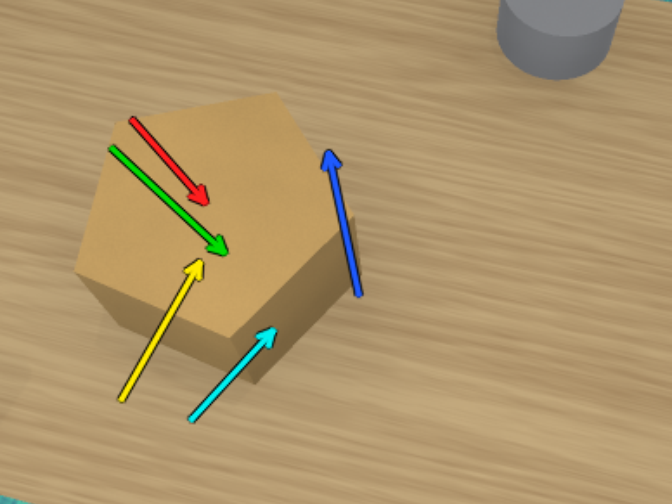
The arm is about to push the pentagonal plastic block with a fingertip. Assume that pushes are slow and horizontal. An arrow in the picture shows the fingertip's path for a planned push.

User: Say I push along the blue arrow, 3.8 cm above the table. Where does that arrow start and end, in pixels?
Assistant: From (358, 294) to (328, 153)

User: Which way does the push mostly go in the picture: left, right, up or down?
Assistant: up

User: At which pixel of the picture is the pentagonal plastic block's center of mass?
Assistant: (224, 236)

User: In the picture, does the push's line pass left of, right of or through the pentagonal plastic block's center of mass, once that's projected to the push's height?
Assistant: Right of it

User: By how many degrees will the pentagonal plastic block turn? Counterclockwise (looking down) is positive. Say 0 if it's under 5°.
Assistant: 36
